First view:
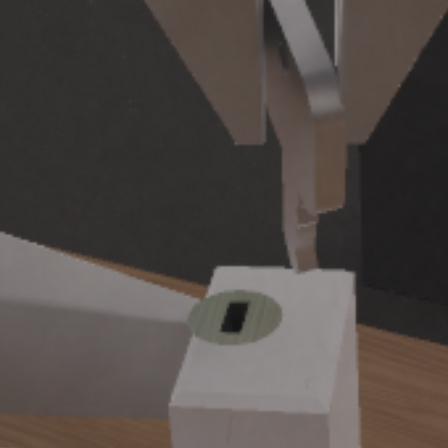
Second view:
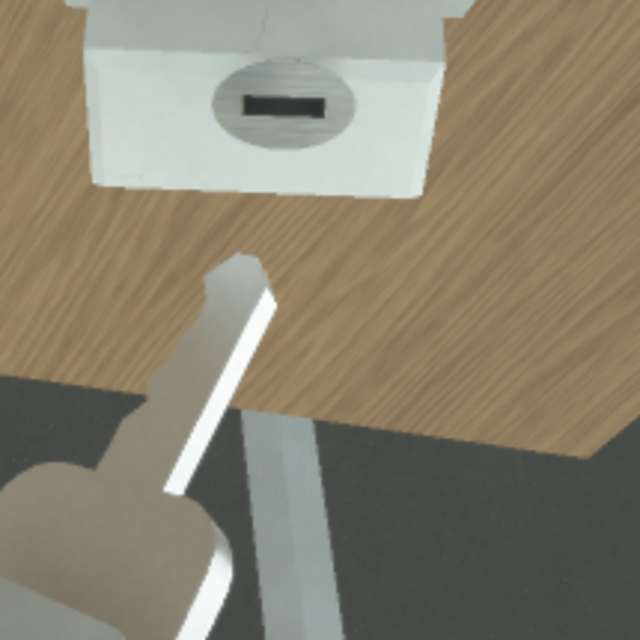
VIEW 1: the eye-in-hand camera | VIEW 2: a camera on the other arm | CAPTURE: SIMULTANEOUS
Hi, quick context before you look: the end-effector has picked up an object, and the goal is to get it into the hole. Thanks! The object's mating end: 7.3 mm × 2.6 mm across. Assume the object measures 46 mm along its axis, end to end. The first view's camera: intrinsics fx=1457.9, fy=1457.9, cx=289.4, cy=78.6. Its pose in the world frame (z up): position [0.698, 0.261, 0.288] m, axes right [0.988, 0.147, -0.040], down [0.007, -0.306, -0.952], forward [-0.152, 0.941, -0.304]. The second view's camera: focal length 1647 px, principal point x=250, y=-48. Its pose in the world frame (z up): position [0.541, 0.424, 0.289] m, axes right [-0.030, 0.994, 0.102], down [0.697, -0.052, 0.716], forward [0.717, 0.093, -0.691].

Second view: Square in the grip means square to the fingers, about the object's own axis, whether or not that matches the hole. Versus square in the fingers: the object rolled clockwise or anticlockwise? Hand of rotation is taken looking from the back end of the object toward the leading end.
anticlockwise

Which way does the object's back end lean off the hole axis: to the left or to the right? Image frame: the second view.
left

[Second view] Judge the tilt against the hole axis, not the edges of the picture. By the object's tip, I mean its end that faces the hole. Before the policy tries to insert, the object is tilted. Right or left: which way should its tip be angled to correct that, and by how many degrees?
Left, 23 degrees

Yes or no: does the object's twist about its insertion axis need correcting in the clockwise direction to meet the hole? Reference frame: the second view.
Yes

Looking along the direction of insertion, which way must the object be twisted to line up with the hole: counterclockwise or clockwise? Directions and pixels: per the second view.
clockwise

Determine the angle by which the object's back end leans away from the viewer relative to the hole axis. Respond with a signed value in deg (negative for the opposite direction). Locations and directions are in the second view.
+5

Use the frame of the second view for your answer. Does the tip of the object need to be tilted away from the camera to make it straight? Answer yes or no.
yes

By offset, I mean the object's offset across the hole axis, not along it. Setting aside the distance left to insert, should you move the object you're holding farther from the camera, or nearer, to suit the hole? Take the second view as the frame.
Nearer

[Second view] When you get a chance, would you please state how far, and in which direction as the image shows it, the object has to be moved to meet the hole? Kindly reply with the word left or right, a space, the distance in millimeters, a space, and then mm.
right 2.6 mm

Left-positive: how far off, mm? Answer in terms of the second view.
2.6 mm
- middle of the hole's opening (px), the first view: x=235, y=317
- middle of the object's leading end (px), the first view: x=301, y=264
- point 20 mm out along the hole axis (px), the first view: x=225, y=192
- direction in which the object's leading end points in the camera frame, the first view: [0.01, 0.66, 0.75]
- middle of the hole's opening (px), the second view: x=283, y=106
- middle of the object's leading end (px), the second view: x=251, y=263
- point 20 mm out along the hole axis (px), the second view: x=280, y=293
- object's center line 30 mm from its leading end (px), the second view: x=97, y=560
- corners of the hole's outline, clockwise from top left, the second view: x=242, y=94, x=326, y=98, x=324, y=117, x=241, y=114
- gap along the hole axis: 10.6 mm
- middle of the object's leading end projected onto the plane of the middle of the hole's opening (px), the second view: x=254, y=170
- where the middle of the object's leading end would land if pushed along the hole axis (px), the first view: x=305, y=330

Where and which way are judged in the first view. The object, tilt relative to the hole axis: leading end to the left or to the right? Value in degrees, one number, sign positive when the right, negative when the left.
-1

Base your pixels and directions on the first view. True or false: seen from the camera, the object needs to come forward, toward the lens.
False

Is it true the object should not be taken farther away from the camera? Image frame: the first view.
No
